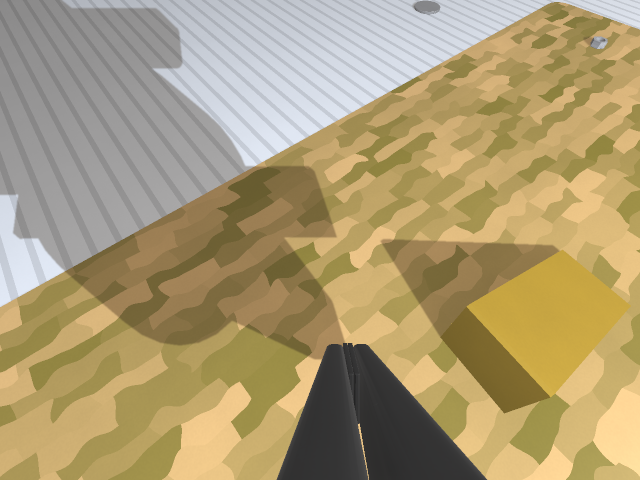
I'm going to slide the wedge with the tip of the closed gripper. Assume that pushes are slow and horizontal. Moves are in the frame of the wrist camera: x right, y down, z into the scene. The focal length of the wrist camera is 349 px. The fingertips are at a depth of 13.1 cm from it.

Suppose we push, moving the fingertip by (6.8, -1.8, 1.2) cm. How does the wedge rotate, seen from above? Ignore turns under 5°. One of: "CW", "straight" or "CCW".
CW
